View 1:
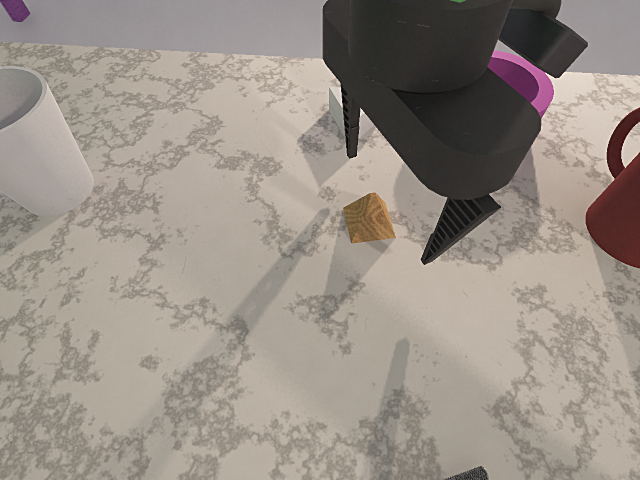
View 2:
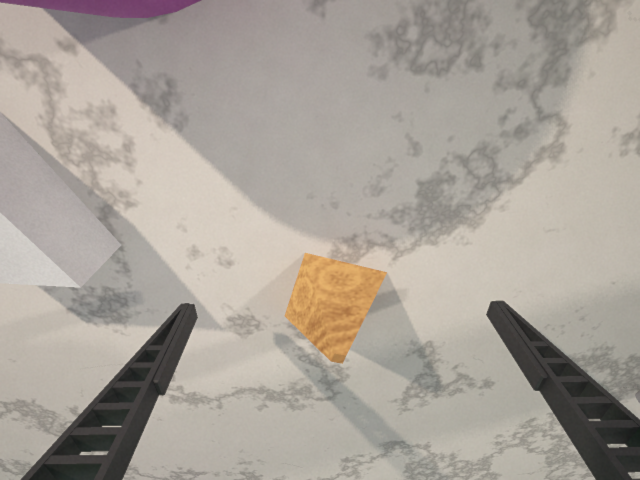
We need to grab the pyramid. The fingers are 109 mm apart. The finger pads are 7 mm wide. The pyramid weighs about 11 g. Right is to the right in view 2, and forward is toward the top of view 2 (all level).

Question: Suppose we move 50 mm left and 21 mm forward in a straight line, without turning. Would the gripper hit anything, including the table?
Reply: Yes
